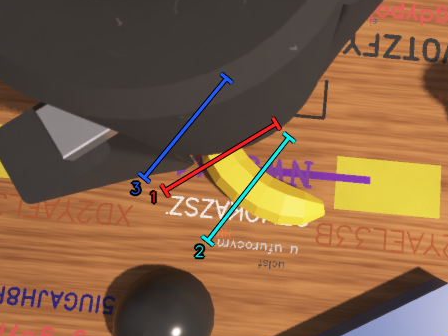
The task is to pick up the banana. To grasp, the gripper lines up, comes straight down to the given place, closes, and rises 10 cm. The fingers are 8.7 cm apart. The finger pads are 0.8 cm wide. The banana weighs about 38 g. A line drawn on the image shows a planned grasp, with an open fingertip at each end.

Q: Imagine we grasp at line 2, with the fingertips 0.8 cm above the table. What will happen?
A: It's held firmly, and lifts cleanly.
